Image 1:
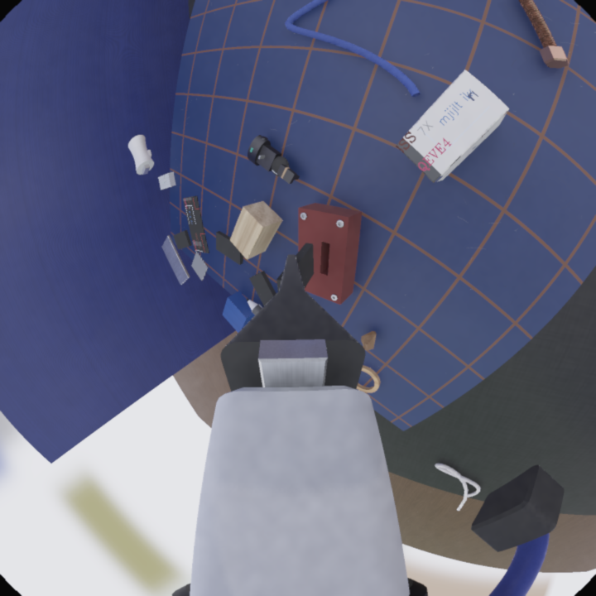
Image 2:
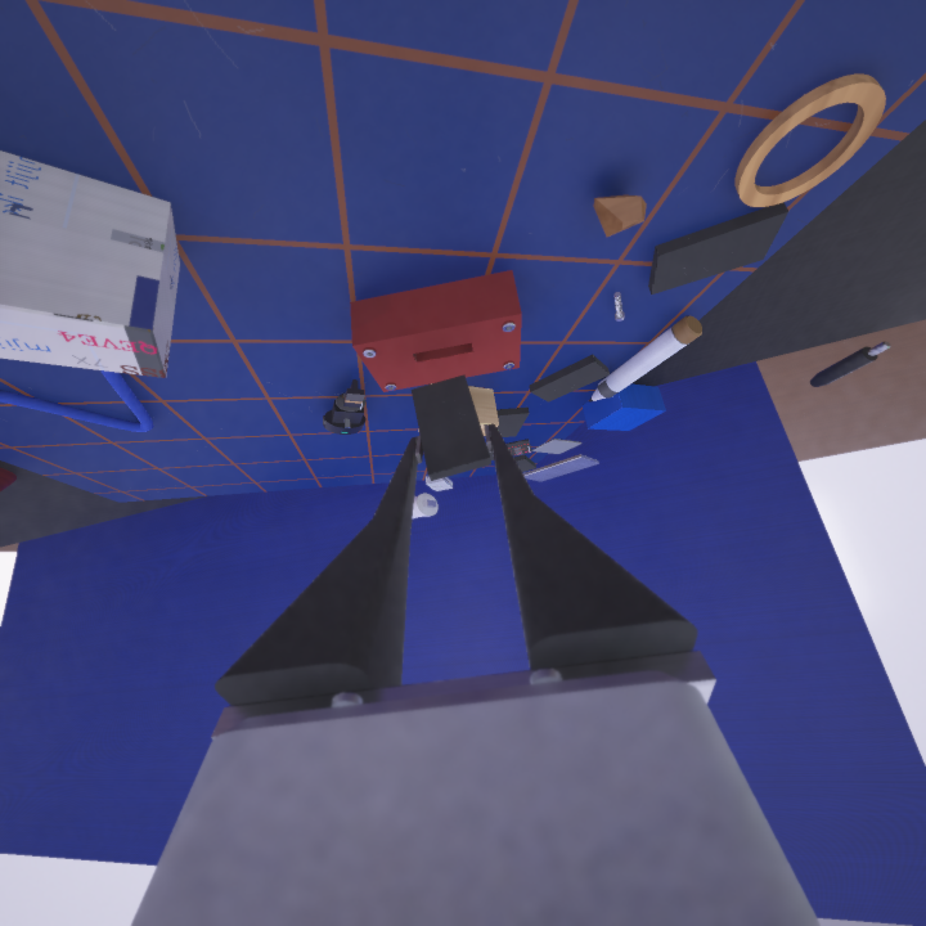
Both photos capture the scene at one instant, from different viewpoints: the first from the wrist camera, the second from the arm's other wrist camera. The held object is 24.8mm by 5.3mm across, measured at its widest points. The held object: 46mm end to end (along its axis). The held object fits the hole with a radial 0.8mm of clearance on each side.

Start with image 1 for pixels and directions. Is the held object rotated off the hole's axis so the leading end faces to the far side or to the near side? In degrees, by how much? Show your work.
Leading end at [310, 258]
10 mm back along its center line: [305, 265]
If it were straight, that would be at [301, 263]
The difference has a component of 1.1 px to the near side
At about 1.07 px/mm, that's 1.1 / 1.07 = 1.0 mm
Its rear end leans asin(1.0 / 10) = 6° that way, so its leading end points to the far side
So: far side, 6 deg
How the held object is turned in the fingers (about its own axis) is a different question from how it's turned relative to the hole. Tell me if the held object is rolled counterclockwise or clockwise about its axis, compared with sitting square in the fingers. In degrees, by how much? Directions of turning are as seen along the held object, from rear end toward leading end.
counterclockwise, 1 deg
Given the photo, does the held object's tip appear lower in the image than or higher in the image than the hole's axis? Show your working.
Leading end at [310, 258], hole at [324, 259]
Gap along the axis ≈ 13.7 mm
Pushed straight in, it lands at [320, 252]
Its miss has a component of 7.8 px toward the top of the picture
Scale that way ≈ 1.33 px/mm
Offset = 7.8 / 1.33 = 5.9 mm
So: higher
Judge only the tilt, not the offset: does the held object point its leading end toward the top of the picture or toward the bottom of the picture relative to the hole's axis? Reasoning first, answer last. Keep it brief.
Leading end at [310, 258]
10 mm back along its center line: [305, 265]
If it were straight, that would be at [301, 263]
The difference has a component of 3.7 px toward the bottom of the picture
At about 1.46 px/mm, that's 3.7 / 1.46 = 2.5 mm
Its rear end leans asin(2.5 / 10) = 14° that way, so its leading end points toward the top of the picture
So: up
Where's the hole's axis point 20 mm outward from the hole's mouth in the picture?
[309, 268]
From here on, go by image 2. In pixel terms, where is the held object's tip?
[439, 385]
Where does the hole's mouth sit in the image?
[443, 353]
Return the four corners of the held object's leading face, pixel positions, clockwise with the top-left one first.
[411, 389], [464, 374], [466, 382], [414, 397]
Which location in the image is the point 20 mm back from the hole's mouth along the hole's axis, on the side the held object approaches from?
[448, 392]
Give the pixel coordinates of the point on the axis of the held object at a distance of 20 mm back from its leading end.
[447, 419]
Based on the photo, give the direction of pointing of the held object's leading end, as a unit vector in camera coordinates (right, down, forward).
[-0.21, -0.82, 0.54]
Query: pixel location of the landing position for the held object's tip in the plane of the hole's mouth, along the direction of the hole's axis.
[435, 359]
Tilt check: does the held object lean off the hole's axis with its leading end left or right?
left
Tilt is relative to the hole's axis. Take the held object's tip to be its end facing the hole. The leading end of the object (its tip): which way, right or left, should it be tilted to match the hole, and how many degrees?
Right, 5°
